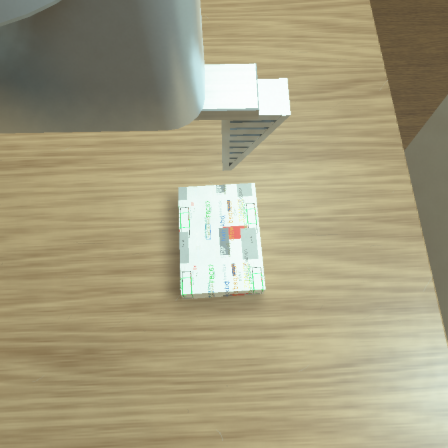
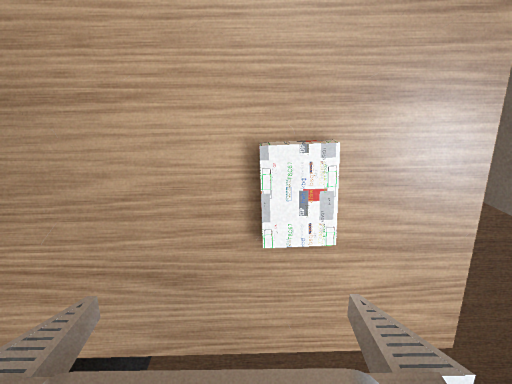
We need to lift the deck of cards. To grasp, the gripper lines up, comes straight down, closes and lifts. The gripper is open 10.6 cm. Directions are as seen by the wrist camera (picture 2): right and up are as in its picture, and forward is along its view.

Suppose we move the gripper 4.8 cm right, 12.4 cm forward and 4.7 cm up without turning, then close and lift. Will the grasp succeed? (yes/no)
yes

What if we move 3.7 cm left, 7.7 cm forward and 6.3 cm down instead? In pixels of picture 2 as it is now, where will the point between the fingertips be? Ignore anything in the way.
(180, 360)

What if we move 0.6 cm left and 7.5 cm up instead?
(209, 130)

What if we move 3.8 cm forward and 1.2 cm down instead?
(232, 302)

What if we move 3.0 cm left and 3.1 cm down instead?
(154, 378)
